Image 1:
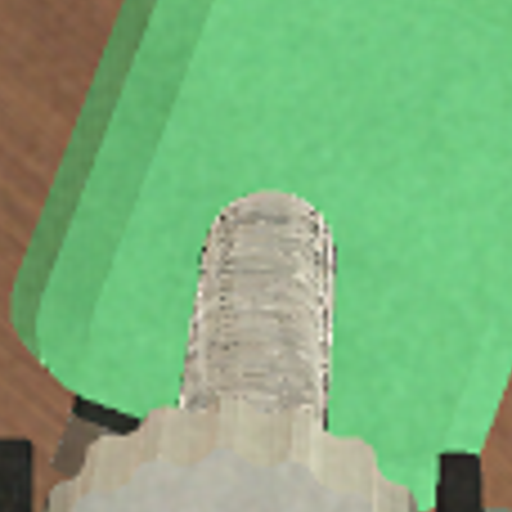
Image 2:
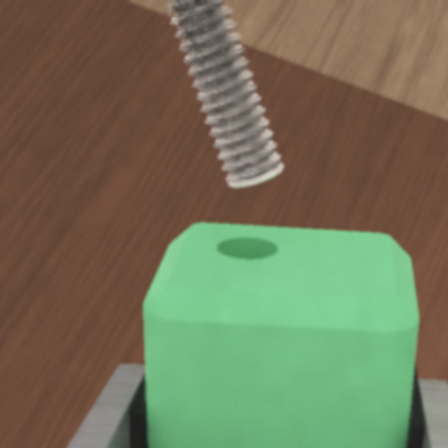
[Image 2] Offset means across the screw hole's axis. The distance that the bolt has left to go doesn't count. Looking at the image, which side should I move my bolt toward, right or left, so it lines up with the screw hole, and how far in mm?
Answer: Left, 1 mm
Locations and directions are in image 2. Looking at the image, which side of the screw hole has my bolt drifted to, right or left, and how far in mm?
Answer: Right, 1 mm
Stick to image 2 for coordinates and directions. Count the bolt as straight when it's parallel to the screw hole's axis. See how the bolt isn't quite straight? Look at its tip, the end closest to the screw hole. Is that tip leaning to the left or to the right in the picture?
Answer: Right
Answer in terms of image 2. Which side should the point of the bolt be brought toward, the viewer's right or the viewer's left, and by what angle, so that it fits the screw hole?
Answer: The viewer's left, 20°
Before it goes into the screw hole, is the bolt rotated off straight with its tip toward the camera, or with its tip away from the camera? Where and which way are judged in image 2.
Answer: It's rotated with its tip toward the camera.
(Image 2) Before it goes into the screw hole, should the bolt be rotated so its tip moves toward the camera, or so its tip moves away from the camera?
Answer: It should be rotated so its tip moves away from the camera.
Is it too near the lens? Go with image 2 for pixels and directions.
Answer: No
